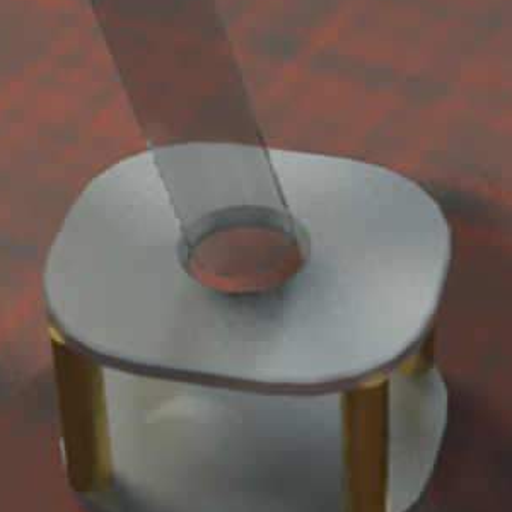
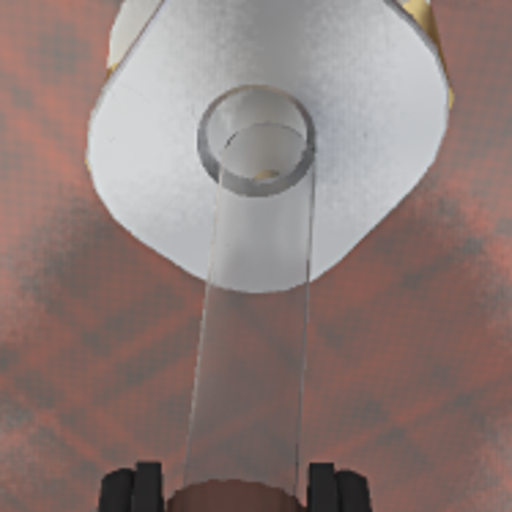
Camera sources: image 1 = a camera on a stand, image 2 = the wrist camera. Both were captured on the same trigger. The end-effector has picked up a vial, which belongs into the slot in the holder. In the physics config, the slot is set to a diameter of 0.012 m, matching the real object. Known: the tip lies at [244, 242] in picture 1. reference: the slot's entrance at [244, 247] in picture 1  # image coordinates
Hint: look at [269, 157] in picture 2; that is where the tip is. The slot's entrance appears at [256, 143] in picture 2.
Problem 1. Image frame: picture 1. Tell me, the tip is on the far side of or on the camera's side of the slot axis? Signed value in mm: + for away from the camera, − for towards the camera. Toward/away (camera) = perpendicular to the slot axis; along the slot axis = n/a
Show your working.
Picture 1: tip at [244, 242], slot at [244, 247]
Picture 2: tip at [269, 157], slot at [256, 143]
Let g be the gap along the axis, d the offset away from picture 1's camera, and s the offset to the right in picture 1
s ≈ 0.0 mm
In picture 1 it looks 0.5 mm out along the axis: 0.76 g + 0.64 d = 0.5
In picture 2 it looks 1.6 mm across the axis (right is positive): -0.94 d + 0.34 s = 1.6
Solving: g = 2.1 mm, d = -1.7 mm
So: -1.7
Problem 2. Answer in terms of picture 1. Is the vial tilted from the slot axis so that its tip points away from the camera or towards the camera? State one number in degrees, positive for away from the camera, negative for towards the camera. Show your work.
If it were straight, the vial would be seen about 50° from end-on
It's seen about 49° from end-on
Its rear end leans 50 - 49 = 1° towards the camera, so its tip points away from the camera
So: 1
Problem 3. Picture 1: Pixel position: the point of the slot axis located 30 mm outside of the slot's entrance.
[232, 10]
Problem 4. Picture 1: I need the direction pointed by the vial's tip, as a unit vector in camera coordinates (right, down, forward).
[0.23, 0.73, 0.65]
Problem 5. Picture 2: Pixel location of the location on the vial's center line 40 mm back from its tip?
[243, 448]
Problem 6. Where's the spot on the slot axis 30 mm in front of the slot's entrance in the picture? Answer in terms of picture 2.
[251, 299]
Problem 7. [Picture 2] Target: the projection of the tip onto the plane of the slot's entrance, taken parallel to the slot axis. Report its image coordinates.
[269, 148]
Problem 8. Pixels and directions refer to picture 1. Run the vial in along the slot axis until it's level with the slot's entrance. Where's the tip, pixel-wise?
[245, 257]
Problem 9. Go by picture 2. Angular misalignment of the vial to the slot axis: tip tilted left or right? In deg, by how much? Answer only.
right, 3 degrees
